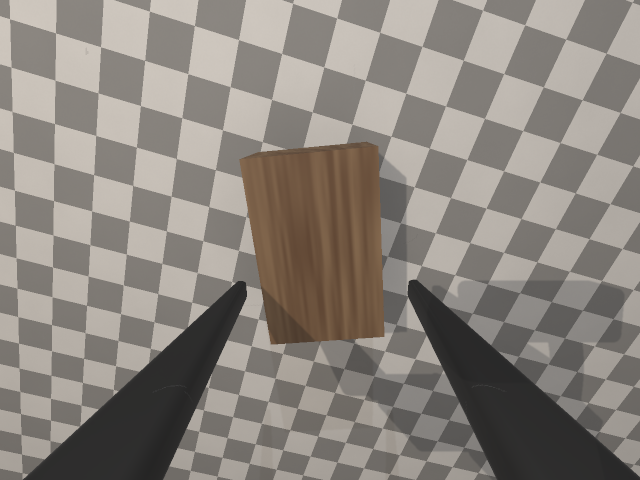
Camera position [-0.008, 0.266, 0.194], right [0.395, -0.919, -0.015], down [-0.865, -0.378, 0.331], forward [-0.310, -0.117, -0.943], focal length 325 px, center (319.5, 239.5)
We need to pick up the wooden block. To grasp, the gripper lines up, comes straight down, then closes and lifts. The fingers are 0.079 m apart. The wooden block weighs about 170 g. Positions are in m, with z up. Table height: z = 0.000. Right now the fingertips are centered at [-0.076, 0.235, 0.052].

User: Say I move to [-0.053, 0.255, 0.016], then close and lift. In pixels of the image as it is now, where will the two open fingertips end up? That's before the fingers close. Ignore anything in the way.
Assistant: [242, 211] and [382, 210]

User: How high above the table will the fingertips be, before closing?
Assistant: 0.016 m

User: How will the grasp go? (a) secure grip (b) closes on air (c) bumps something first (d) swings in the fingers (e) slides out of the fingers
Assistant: a
